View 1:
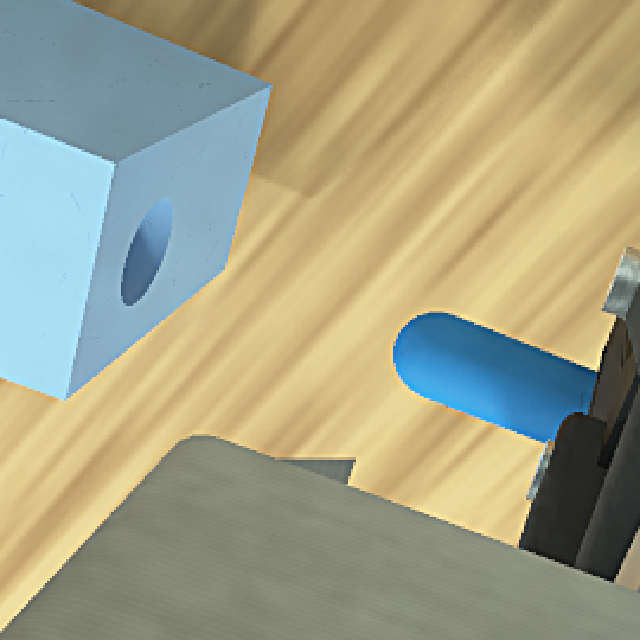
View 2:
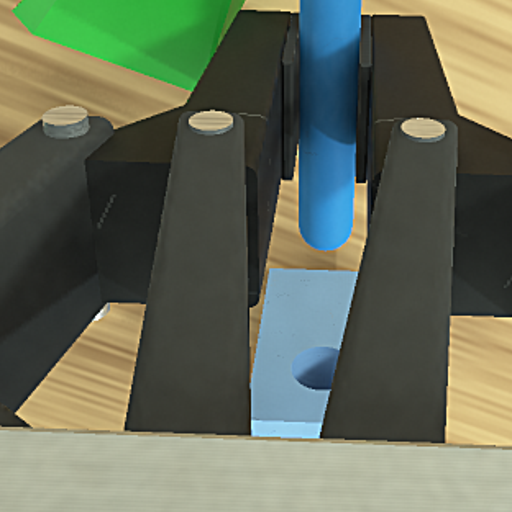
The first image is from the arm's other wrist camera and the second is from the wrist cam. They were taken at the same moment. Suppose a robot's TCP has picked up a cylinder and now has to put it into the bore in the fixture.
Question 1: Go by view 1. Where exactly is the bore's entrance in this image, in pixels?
[147, 252]
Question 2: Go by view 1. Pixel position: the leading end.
[396, 339]
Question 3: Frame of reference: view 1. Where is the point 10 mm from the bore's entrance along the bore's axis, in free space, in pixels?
[251, 292]
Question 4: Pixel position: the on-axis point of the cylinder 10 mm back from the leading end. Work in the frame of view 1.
[493, 377]
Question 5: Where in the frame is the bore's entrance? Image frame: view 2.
[322, 367]
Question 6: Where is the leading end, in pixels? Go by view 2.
[325, 245]
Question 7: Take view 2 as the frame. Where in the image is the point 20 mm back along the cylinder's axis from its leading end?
[327, 136]
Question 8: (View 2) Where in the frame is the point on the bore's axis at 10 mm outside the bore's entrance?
[323, 321]
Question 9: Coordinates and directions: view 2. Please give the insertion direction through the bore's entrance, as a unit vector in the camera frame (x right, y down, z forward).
[-0.03, 0.89, 0.45]
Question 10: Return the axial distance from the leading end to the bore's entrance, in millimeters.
24
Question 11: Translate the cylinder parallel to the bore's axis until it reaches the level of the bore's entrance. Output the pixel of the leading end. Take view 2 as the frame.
[322, 359]
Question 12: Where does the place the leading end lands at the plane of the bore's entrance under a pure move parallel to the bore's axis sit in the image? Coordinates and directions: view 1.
[156, 246]
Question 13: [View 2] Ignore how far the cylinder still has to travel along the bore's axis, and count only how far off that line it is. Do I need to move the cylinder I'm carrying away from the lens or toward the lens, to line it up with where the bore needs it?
I need to move it toward the lens.
